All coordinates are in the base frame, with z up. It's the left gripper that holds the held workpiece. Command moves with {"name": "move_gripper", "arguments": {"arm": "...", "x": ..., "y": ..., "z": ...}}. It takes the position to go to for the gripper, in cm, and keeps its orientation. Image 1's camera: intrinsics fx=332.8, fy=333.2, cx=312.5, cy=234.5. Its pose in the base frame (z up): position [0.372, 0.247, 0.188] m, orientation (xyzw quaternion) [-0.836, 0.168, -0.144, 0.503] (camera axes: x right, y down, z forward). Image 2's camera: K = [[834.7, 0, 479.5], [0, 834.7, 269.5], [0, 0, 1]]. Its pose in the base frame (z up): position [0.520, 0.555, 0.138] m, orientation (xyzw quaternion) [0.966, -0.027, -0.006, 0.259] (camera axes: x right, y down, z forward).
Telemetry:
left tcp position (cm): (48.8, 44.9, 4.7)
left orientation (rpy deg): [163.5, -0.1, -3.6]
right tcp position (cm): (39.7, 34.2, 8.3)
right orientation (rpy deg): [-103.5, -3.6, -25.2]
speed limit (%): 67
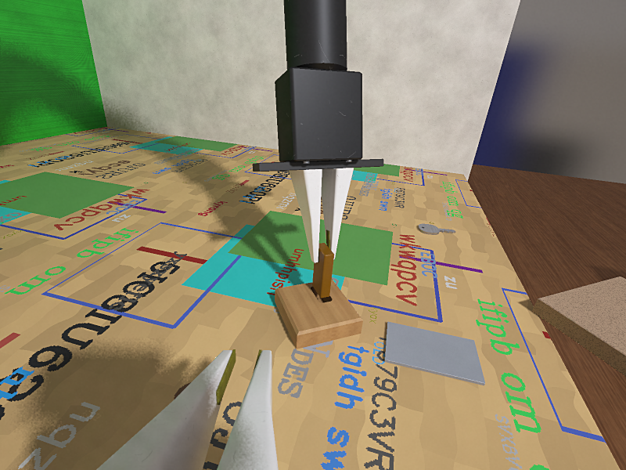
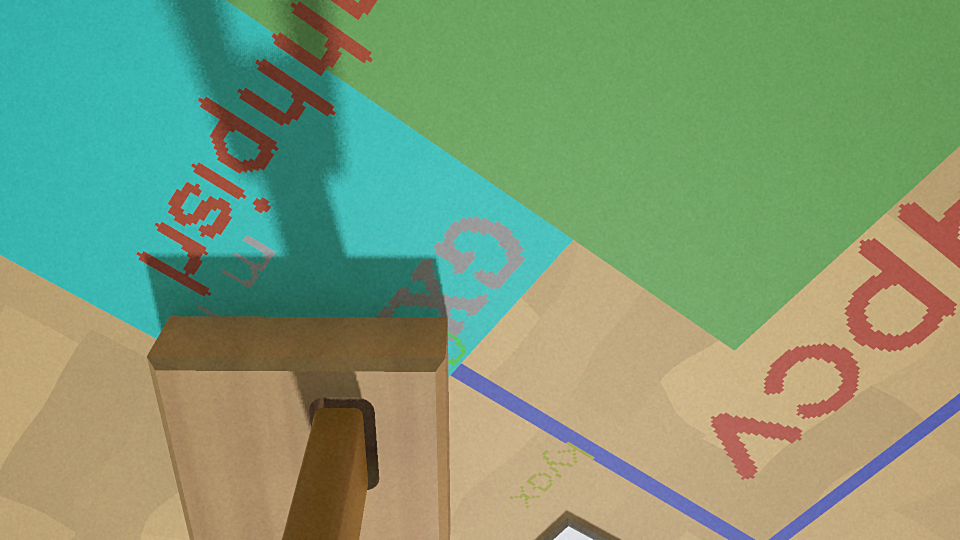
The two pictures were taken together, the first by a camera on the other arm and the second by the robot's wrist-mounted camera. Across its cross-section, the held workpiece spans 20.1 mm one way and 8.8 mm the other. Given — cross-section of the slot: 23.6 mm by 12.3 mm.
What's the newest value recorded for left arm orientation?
[163.5, -0.1, -3.6]
